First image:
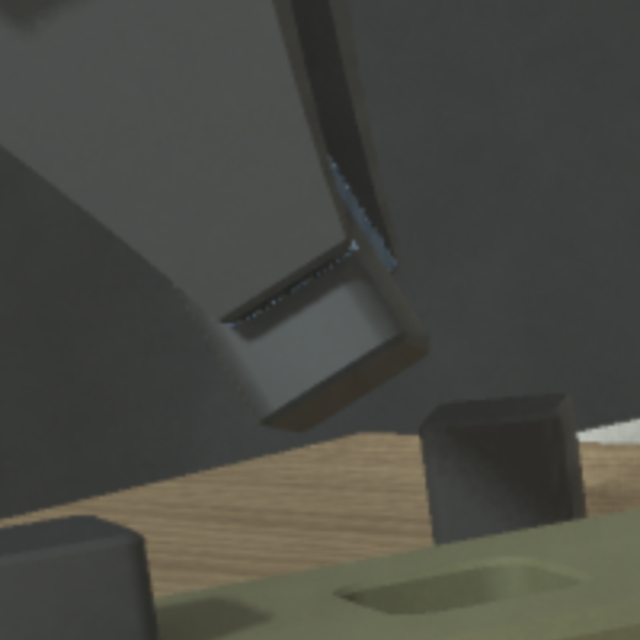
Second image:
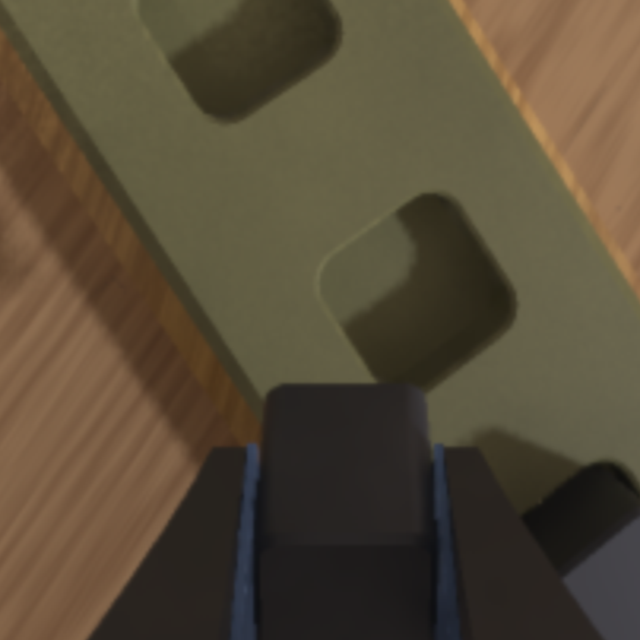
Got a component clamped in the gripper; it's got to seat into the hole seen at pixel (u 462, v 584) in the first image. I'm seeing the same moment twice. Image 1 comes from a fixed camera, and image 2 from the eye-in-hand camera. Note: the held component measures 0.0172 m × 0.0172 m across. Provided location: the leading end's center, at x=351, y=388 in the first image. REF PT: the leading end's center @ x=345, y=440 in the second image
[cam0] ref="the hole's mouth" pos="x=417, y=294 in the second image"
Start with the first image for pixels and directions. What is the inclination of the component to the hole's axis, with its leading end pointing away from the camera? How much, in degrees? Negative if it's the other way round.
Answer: -17
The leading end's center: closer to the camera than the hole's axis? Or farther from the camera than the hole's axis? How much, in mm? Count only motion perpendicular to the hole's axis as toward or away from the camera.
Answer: farther, 15.0 mm
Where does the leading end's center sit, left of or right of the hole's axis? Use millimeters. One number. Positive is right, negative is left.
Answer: -8.2
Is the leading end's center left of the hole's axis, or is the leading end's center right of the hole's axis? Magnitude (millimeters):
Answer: left, 8.2 mm
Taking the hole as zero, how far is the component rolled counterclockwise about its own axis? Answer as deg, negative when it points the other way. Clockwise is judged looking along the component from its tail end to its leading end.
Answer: -30
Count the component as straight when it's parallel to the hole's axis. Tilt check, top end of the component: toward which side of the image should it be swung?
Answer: Right
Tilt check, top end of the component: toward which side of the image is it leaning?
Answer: Left
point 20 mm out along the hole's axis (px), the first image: x=436, y=381
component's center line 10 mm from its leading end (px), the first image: x=297, y=303
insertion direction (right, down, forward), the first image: [0.08, 0.97, 0.24]
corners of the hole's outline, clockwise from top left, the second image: x=307, y=275, x=439, y=180, x=524, y=313, x=395, y=411
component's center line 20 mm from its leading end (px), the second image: x=345, y=603
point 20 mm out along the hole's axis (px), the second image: x=464, y=332
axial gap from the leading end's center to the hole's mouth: 18.3 mm
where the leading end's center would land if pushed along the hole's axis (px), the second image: x=314, y=392
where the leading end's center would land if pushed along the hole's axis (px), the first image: x=375, y=567
